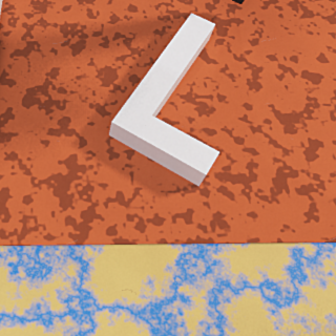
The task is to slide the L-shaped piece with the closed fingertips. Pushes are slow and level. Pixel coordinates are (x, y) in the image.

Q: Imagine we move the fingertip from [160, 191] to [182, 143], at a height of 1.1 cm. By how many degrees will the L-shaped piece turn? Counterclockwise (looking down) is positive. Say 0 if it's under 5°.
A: 6
